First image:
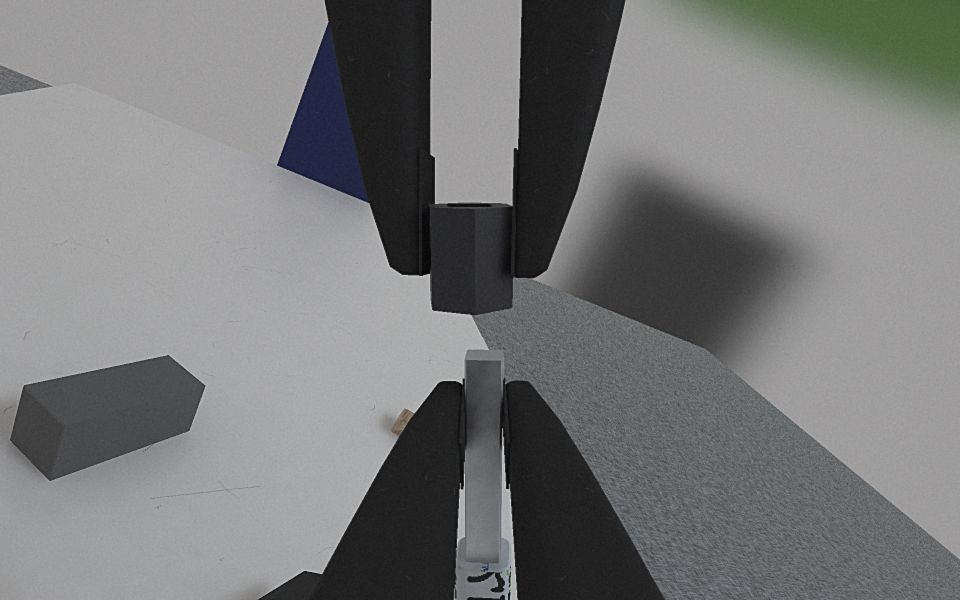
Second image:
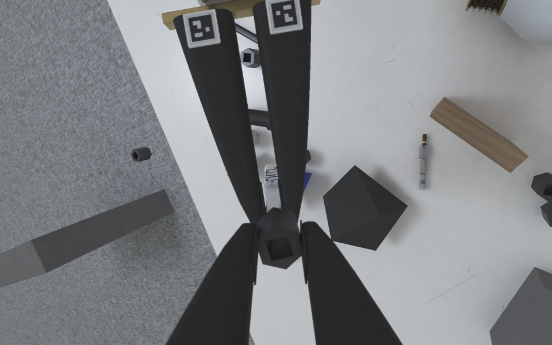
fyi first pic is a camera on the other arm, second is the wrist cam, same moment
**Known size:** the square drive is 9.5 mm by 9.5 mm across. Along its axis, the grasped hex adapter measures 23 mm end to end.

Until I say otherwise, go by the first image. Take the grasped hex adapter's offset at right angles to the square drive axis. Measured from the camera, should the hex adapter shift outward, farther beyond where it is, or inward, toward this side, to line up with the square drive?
Outward
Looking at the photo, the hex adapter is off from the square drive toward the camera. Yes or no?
Yes
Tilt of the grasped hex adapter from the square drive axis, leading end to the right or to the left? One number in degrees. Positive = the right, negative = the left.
0
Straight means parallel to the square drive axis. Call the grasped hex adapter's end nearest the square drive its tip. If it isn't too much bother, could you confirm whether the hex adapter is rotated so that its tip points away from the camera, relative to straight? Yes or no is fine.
Yes
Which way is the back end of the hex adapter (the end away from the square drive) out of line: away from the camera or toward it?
Toward it
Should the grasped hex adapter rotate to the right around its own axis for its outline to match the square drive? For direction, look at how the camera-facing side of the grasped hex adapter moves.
No
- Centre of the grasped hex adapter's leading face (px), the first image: (470,304)
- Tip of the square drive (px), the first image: (484,354)
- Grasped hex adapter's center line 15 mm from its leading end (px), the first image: (469,239)
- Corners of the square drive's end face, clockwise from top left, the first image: (467,349), (503,350), (502,360), (464,359)
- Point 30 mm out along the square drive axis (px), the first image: (485,236)
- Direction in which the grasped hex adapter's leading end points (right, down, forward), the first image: [0.00, 0.97, 0.24]
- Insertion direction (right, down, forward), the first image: [0.00, 0.98, 0.20]
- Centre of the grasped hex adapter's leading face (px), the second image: (278,225)
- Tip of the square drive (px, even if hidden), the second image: (274,228)
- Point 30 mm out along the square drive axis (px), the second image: (274,259)
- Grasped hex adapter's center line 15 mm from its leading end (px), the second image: (279,240)
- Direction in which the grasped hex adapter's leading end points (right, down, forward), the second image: [0.01, -0.28, 0.96]
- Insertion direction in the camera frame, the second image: [0.00, -0.32, 0.95]
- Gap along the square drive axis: 0.015 m
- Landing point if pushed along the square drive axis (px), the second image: (278,212)
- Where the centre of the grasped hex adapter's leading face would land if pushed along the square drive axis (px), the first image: (470,365)
